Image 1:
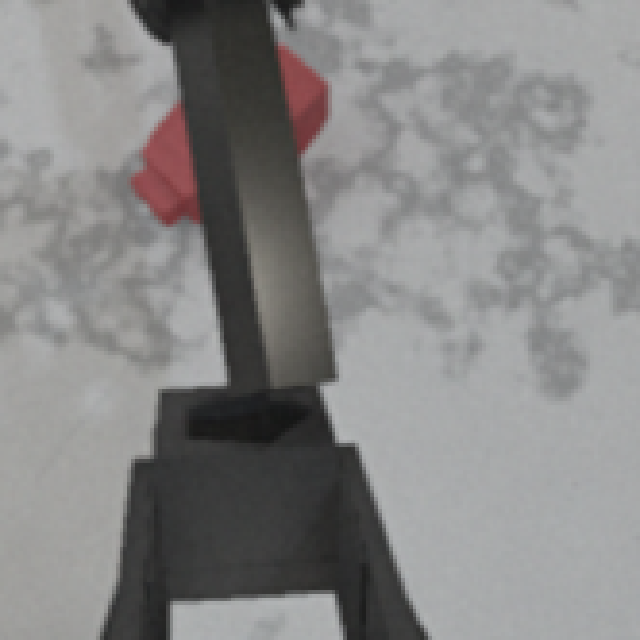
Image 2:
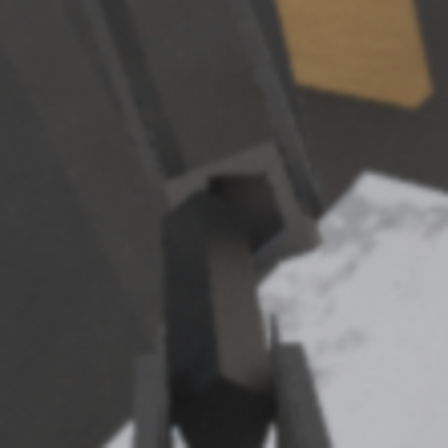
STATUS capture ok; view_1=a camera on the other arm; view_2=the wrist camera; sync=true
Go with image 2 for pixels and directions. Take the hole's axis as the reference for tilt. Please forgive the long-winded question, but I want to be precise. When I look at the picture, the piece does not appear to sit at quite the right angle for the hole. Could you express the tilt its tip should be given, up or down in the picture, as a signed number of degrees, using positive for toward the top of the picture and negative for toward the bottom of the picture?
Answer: -22°
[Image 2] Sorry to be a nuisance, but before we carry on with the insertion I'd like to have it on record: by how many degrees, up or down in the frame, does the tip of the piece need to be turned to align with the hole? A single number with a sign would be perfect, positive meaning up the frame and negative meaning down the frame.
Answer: -22°
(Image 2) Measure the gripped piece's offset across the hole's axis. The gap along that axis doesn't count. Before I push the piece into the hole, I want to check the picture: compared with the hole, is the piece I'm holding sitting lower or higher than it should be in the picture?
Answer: lower
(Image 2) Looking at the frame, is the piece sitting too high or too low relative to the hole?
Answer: Too low
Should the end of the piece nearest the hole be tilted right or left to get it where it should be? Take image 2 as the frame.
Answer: right
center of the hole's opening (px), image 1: (241, 414)
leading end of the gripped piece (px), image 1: (288, 389)
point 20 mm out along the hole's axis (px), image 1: (232, 279)
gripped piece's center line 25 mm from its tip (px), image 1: (259, 216)
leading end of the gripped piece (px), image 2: (202, 226)
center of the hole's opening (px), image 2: (237, 216)
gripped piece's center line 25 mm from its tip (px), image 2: (209, 285)
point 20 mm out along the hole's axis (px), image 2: (219, 221)
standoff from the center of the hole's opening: 4 mm
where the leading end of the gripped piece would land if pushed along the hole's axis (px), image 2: (205, 225)
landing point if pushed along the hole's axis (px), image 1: (289, 413)
